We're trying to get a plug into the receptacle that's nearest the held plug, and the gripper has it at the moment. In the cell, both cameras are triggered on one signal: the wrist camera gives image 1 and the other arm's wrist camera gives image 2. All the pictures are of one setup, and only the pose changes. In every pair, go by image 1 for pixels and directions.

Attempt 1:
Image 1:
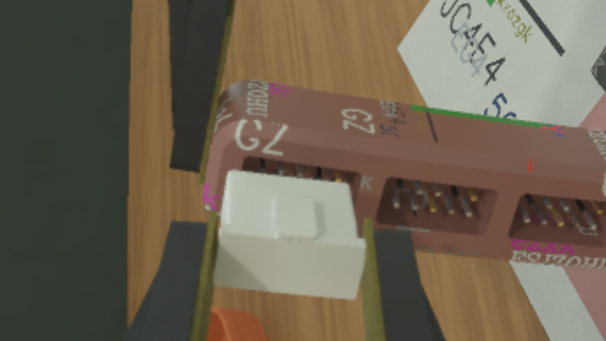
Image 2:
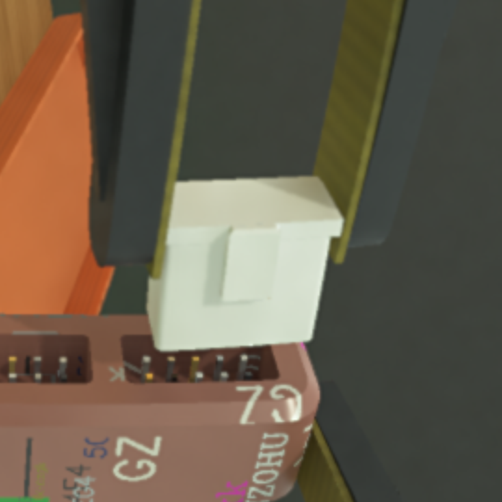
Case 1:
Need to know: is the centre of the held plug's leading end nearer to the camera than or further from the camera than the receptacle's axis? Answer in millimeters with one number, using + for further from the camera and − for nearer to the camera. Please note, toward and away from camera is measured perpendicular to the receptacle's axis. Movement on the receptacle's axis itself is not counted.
-2

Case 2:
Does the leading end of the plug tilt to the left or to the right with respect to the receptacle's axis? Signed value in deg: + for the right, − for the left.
-2

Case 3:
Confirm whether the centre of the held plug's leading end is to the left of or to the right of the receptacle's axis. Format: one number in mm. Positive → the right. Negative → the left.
-2

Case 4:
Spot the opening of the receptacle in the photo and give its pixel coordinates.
(298, 188)

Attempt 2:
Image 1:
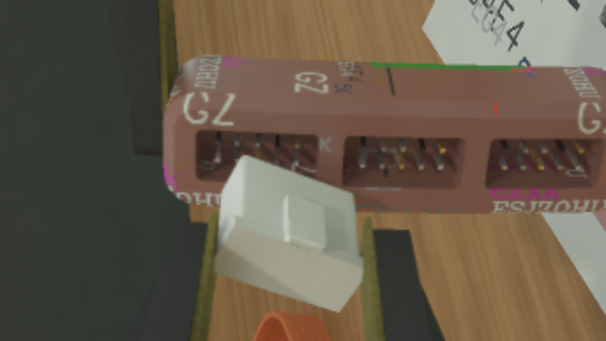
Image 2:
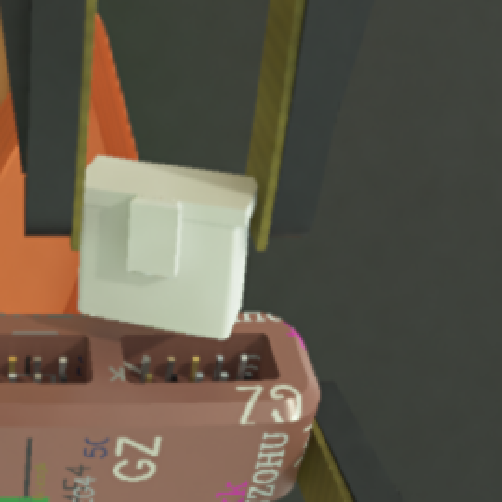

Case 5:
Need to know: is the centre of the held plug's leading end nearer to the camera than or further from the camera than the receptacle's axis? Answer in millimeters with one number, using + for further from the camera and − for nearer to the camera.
3

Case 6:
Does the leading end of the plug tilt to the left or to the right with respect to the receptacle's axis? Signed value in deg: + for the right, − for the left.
-2

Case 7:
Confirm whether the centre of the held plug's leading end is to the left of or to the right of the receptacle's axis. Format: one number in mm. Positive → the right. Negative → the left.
5

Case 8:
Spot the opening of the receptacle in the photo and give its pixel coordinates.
(256, 158)
